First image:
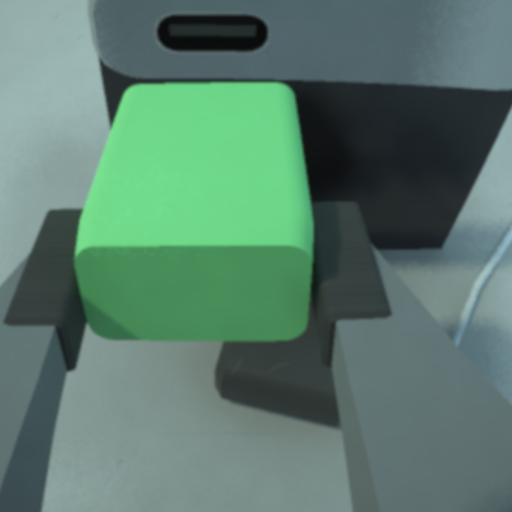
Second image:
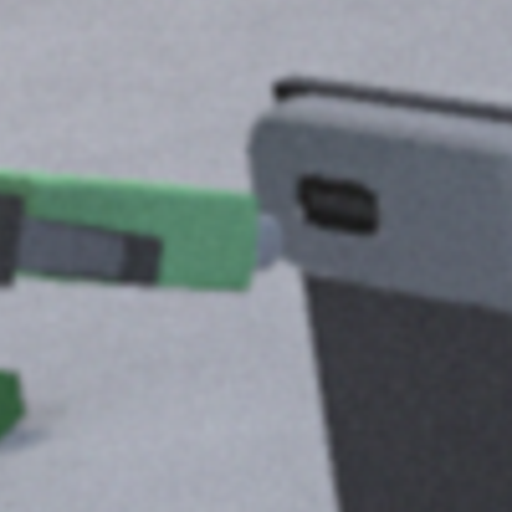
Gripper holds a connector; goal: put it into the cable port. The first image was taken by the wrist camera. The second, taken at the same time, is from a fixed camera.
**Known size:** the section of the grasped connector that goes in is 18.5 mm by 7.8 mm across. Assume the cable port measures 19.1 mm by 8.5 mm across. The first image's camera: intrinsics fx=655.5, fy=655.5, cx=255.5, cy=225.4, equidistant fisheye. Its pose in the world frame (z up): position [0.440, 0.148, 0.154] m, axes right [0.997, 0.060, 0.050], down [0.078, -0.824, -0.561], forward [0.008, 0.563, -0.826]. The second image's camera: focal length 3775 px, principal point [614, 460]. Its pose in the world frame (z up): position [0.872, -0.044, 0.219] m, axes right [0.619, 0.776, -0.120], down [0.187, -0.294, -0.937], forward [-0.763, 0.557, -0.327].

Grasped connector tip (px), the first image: [211, 106]
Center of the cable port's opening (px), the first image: [212, 33]
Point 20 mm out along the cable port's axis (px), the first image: [209, 116]
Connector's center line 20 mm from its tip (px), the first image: [204, 176]
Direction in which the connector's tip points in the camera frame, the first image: [-0.02, -0.60, 0.80]
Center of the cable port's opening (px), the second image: [338, 205]
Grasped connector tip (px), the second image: [242, 240]
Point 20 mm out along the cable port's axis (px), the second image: [228, 244]
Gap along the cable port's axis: 18 mm
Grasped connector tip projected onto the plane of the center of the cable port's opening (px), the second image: [339, 206]
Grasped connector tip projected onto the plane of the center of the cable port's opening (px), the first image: [213, 33]

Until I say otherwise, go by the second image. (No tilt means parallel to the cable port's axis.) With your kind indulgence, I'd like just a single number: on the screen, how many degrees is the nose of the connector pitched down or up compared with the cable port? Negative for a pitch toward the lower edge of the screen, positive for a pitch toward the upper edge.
-18°

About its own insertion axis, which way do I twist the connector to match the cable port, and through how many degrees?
Clockwise, through 2 degrees.

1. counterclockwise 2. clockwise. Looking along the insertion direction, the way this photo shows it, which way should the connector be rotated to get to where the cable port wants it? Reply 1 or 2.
2

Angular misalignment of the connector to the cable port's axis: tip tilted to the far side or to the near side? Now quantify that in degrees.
5° to the far side
